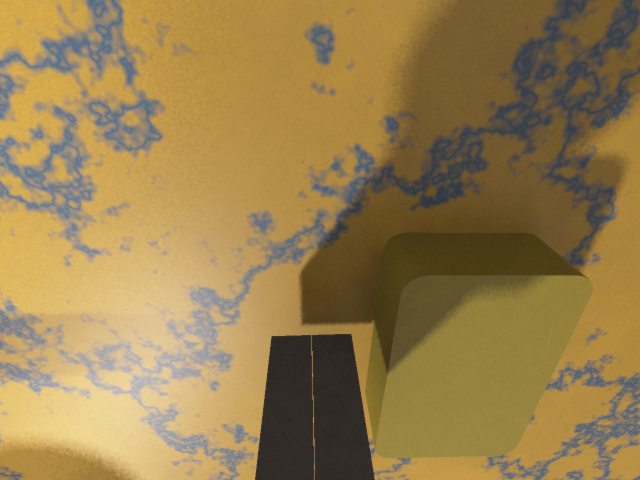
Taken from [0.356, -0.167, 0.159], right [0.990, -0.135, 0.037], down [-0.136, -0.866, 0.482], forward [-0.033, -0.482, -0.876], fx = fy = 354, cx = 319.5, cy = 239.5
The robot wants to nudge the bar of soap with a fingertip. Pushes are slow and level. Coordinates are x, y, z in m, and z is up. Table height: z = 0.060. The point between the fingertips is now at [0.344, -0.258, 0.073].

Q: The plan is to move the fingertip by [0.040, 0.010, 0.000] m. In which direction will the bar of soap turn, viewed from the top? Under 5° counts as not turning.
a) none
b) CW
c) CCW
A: b

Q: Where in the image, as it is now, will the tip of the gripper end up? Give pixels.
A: [429, 320]

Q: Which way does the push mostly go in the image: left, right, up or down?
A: right

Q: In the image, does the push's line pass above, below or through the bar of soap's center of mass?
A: Above it
